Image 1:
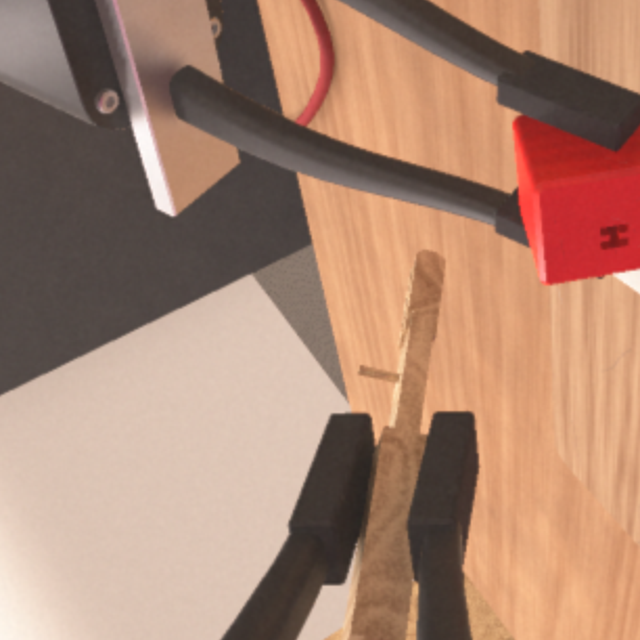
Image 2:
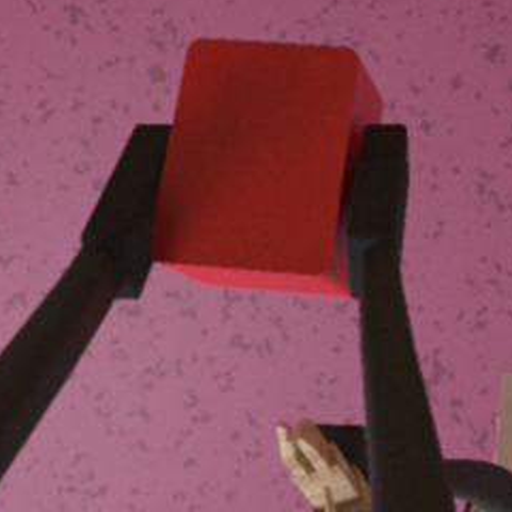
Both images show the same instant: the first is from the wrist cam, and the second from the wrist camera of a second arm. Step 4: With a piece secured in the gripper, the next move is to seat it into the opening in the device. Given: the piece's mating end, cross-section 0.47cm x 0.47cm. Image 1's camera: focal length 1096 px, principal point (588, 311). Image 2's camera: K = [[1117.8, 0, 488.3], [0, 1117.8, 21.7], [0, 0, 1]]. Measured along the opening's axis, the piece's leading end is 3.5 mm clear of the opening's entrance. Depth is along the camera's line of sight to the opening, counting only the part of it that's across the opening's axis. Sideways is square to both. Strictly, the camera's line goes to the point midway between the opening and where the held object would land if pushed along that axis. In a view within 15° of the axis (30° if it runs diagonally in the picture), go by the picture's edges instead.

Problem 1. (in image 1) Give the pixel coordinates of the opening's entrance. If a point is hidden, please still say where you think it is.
(614, 236)
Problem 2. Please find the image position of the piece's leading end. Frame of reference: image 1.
(429, 255)
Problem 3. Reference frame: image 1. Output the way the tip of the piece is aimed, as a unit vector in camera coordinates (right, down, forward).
[0.00, -0.72, 0.69]
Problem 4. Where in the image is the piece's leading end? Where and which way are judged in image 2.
(292, 433)
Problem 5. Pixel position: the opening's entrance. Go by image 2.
(279, 196)
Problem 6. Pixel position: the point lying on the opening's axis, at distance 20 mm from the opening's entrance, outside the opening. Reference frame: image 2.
(311, 223)
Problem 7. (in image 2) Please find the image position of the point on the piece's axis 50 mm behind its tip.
(346, 506)
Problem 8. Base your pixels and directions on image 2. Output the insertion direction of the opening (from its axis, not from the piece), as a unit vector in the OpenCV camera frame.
[-0.08, -0.36, -0.93]
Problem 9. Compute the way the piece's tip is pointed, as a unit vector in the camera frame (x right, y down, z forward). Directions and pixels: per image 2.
[-0.04, -0.55, -0.83]
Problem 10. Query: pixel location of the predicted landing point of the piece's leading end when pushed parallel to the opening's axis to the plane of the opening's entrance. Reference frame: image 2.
(286, 433)
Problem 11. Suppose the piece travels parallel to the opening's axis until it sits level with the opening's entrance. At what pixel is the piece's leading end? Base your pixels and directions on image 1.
(427, 240)
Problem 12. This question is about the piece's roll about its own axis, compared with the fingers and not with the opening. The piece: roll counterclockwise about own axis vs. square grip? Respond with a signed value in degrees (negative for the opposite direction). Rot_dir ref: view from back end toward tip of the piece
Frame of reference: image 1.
-21
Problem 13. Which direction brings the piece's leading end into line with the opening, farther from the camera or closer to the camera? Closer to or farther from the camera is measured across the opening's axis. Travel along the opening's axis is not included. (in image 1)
farther
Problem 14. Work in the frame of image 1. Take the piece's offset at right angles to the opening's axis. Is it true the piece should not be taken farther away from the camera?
No
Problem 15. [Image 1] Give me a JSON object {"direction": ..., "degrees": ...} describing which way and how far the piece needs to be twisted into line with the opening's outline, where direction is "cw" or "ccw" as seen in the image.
{"direction": "ccw", "degrees": 21}
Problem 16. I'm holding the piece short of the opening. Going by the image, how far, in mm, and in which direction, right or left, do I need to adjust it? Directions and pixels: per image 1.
29.9 mm, right
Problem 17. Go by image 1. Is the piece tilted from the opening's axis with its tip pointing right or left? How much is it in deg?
right, 13 deg
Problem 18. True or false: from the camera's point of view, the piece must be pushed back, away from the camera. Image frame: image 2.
True
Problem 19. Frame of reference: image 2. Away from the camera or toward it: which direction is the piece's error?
Toward the camera.
